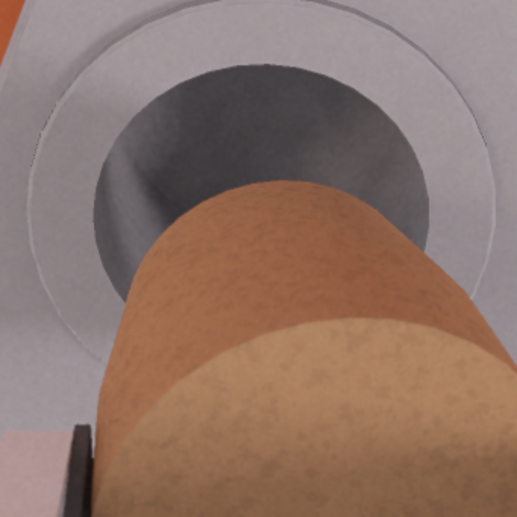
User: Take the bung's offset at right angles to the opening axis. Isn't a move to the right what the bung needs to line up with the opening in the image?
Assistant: No
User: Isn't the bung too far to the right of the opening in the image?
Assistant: Yes
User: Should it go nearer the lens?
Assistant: Yes
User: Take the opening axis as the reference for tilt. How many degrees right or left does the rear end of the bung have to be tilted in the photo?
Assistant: 8° left.
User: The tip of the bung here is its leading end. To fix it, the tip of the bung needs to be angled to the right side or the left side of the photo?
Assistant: It needs to be angled to the right side.
